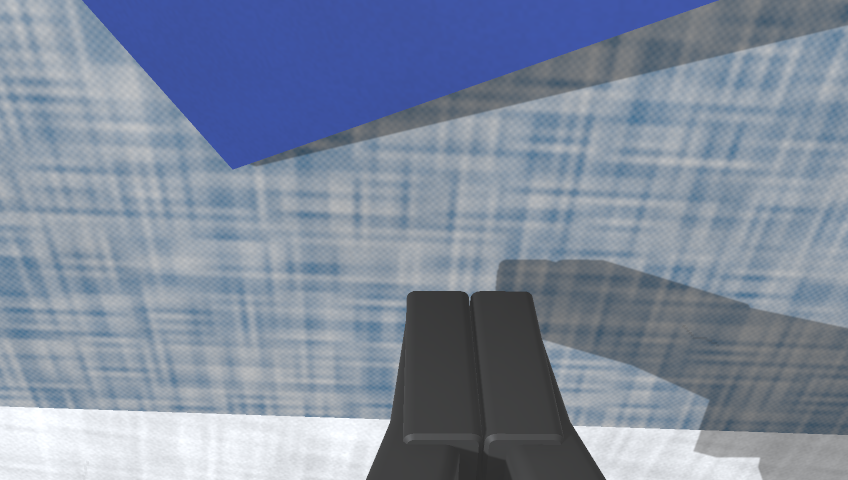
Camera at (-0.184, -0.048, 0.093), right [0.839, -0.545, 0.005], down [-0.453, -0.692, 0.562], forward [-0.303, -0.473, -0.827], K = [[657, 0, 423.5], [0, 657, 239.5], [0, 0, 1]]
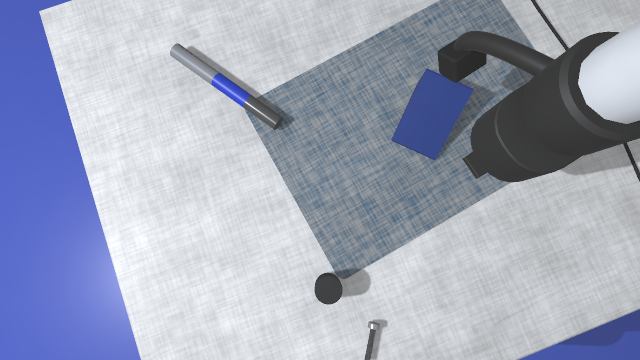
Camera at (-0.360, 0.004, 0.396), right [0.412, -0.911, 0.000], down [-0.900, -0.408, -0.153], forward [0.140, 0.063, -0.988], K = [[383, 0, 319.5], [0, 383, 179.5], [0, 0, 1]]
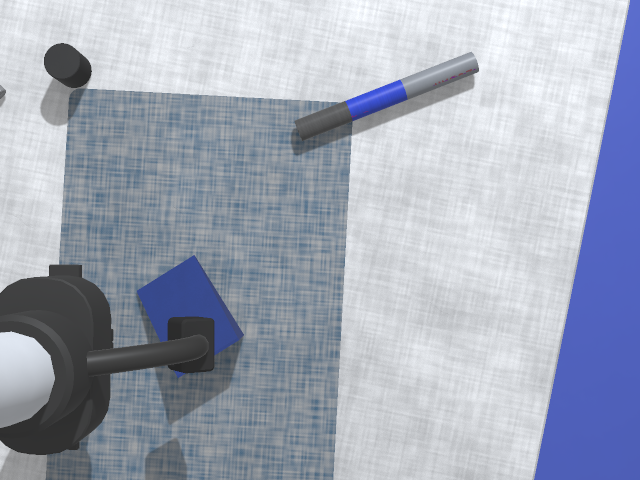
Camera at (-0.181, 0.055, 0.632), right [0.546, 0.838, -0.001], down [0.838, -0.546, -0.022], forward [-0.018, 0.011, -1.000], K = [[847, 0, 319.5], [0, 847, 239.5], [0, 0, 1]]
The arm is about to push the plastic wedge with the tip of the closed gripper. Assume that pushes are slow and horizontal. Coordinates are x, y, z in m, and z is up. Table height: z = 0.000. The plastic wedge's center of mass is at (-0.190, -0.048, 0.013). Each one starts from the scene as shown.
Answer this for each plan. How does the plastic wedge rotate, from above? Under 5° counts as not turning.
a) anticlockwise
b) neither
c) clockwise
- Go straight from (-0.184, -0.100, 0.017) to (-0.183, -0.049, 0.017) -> a
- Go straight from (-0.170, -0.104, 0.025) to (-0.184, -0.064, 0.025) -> b
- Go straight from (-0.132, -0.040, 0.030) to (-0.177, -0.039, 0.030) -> a
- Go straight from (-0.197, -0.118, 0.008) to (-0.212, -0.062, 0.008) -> c
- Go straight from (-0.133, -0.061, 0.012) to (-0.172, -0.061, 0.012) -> c
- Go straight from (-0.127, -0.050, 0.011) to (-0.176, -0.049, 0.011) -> b
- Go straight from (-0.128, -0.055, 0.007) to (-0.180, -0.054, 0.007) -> c
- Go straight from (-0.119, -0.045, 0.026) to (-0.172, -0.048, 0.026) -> b
